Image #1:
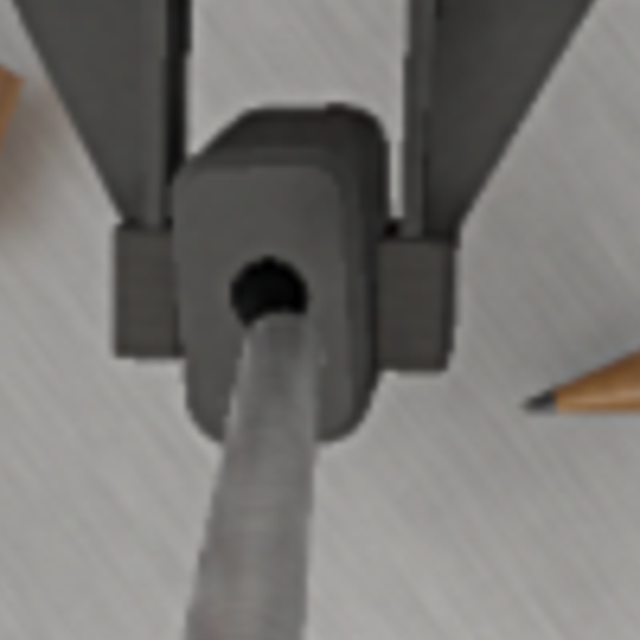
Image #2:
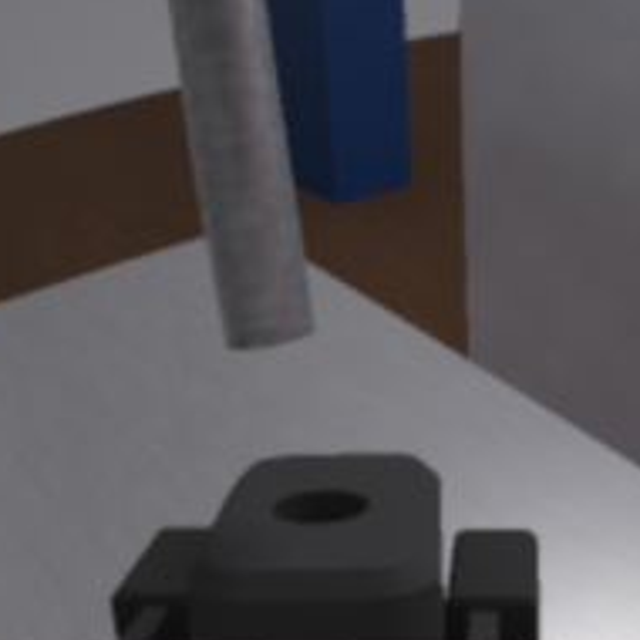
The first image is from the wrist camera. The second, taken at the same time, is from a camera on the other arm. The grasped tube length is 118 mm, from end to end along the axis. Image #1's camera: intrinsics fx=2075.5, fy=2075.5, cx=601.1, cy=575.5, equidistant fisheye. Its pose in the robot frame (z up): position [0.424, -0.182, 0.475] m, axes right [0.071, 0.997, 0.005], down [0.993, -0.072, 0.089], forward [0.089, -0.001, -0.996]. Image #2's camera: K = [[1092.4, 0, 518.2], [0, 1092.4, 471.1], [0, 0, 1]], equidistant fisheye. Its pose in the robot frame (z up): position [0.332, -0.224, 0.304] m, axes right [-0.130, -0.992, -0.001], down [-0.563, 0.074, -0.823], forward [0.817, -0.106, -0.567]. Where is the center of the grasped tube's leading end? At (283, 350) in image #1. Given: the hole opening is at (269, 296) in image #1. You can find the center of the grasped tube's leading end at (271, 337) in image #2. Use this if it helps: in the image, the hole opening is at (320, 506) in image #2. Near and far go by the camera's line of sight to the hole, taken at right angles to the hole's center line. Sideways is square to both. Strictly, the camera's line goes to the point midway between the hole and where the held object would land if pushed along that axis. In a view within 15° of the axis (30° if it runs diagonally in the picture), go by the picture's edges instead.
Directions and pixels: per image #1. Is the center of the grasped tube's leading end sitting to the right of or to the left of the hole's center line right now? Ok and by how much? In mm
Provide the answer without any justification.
4.3 mm right
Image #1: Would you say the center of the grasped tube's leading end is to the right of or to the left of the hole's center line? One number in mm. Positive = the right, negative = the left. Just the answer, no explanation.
4.3
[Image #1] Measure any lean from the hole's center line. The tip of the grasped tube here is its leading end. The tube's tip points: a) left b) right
a
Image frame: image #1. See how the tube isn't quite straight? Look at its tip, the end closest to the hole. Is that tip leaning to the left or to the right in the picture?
Left
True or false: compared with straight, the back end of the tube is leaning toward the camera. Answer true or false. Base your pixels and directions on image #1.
true
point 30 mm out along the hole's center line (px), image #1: (219, 372)
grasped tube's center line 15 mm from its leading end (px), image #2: (242, 169)
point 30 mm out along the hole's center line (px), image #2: (304, 167)
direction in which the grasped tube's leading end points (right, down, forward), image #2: [0.12, 0.93, 0.34]
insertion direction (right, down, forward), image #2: [0.00, 0.95, 0.31]
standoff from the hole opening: 15.1 mm
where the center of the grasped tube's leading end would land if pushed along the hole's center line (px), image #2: (281, 499)
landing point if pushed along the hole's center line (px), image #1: (304, 313)
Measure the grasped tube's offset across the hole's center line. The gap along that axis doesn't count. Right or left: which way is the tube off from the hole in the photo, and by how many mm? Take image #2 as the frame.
Left, 3.5 mm
